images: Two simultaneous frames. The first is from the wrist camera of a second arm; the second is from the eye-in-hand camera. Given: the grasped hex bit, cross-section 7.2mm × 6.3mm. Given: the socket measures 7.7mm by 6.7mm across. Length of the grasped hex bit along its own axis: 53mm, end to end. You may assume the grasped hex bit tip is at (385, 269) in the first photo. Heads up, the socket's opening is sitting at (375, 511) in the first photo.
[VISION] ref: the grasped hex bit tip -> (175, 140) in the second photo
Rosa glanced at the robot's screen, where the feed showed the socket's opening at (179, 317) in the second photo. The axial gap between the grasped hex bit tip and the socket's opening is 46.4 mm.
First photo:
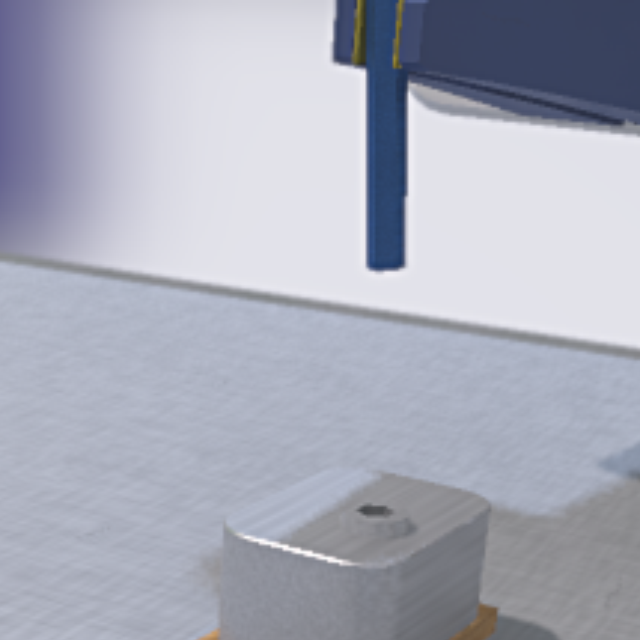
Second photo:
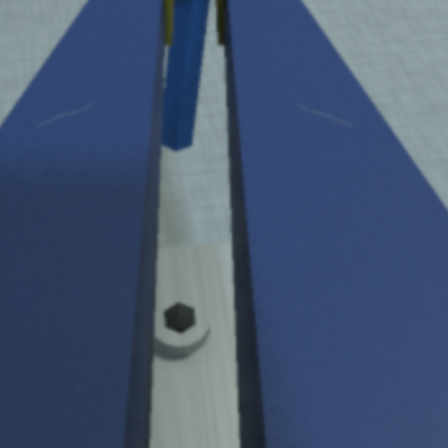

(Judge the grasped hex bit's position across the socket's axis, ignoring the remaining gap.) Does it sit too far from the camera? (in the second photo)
Yes.
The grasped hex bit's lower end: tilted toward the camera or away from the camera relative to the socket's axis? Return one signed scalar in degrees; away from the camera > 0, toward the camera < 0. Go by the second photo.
0
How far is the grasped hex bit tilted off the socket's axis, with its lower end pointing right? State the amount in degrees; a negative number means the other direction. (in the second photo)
-5
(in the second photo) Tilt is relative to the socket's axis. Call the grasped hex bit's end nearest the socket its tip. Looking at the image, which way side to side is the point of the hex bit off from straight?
Left
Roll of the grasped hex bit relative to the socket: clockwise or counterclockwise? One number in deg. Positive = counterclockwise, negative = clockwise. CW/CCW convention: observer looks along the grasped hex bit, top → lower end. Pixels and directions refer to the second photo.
-6
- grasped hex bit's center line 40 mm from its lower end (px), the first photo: (387, 23)
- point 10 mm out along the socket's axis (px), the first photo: (380, 461)
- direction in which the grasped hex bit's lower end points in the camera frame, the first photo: [0.04, 0.92, 0.40]
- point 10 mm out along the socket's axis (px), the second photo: (179, 286)
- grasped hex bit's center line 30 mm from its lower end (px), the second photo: (189, 10)
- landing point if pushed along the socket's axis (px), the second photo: (178, 298)
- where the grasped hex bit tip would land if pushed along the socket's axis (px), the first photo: (363, 517)
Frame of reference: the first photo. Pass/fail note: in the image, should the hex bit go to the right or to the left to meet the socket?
To the right
